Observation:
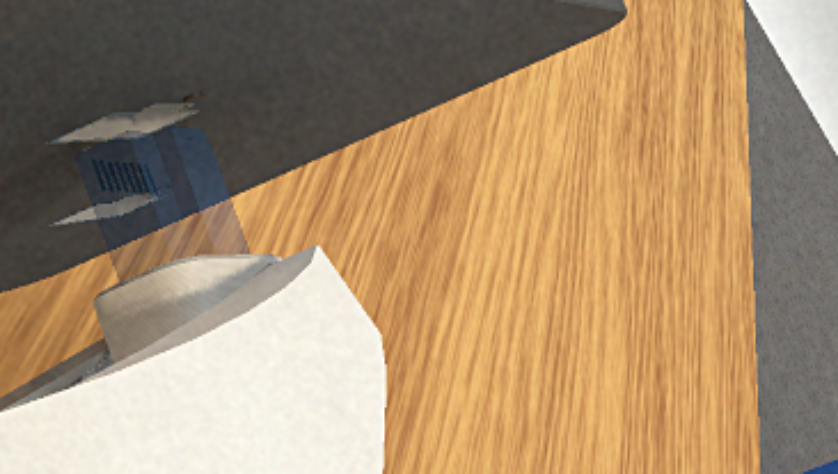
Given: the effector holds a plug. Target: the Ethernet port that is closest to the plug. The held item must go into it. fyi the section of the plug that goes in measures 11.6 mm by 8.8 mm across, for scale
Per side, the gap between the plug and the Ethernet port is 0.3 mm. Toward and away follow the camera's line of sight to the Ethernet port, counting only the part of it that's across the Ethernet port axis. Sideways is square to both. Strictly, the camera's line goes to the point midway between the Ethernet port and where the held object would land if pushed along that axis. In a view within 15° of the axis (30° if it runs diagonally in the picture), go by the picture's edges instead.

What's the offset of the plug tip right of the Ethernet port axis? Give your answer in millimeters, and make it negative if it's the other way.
0.7
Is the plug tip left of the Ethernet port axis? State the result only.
no
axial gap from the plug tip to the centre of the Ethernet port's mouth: 2.6 mm
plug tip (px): (144, 146)
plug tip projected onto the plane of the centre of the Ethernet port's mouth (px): (133, 123)
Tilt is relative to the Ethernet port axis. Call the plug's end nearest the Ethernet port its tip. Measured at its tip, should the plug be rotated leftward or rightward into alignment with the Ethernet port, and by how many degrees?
Leftward, 4°
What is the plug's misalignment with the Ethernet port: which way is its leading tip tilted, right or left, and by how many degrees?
Right, 4 degrees
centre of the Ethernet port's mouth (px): (126, 126)
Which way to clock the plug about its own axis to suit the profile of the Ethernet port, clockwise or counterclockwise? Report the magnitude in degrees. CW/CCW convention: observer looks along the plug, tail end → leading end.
0°
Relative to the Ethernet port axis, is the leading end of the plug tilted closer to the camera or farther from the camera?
farther
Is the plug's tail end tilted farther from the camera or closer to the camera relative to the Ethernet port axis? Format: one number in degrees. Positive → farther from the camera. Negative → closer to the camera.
-6
